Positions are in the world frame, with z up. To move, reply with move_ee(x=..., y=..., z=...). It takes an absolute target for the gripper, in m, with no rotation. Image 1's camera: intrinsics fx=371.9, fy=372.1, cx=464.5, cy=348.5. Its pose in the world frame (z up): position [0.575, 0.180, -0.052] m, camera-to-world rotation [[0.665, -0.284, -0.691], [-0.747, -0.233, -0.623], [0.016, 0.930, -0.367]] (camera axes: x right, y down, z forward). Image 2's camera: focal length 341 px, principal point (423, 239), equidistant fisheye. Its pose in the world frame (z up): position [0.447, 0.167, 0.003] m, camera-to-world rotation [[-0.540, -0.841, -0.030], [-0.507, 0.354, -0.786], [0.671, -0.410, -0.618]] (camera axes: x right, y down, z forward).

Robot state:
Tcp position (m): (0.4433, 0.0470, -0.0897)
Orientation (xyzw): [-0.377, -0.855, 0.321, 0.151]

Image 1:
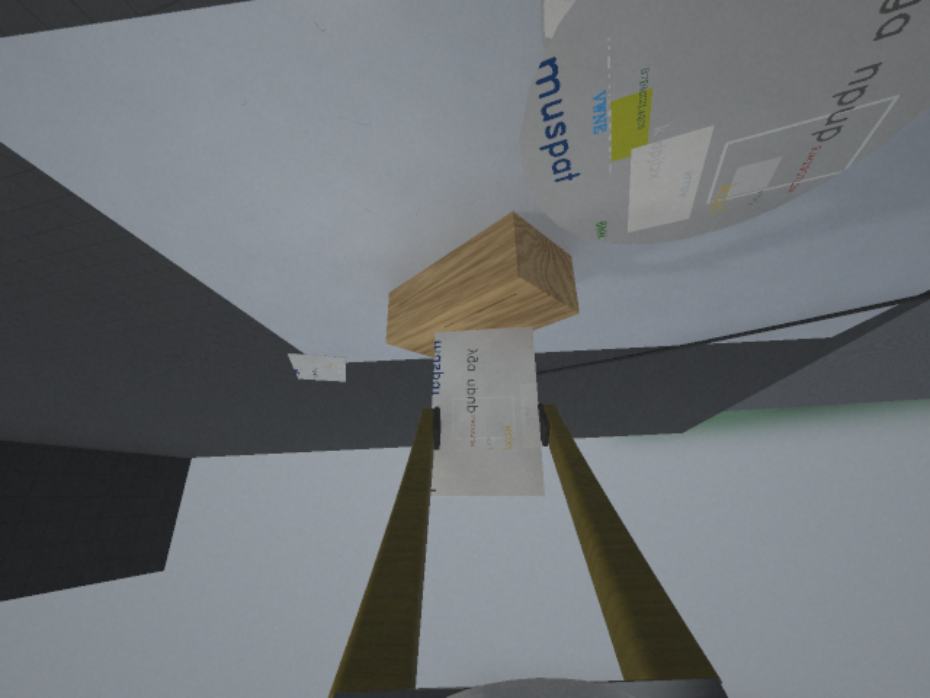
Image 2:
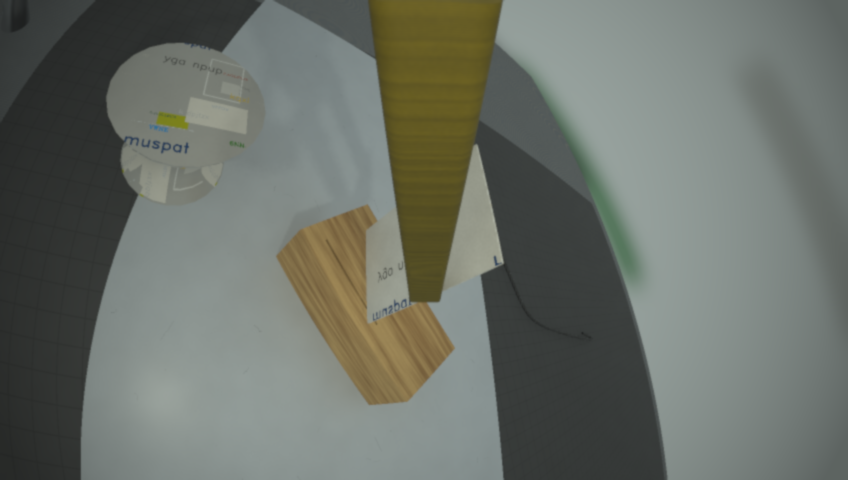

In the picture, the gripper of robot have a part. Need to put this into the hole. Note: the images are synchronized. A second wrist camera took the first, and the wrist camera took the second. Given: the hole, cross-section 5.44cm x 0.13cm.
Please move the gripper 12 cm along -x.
move_ee(x=0.3233, y=0.0470, z=-0.0897)
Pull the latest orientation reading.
[-0.377, -0.855, 0.321, 0.151]
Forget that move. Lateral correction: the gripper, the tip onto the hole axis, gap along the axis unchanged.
move_ee(x=0.4444, y=0.0521, z=-0.0897)
